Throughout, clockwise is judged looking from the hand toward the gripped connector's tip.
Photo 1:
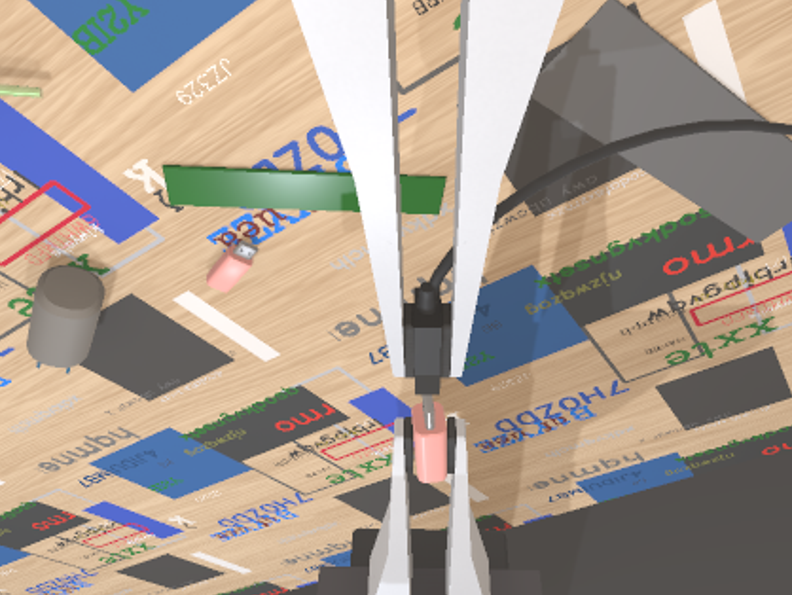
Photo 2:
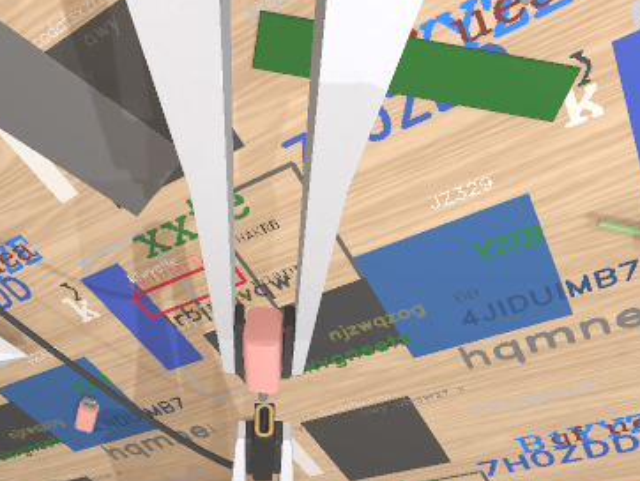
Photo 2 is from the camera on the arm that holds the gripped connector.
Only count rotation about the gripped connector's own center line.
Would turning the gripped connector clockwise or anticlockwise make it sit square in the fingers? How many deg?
anticlockwise, 7.0°
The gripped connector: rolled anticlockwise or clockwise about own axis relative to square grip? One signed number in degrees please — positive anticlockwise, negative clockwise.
-7.0
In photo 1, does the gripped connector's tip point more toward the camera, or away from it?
toward
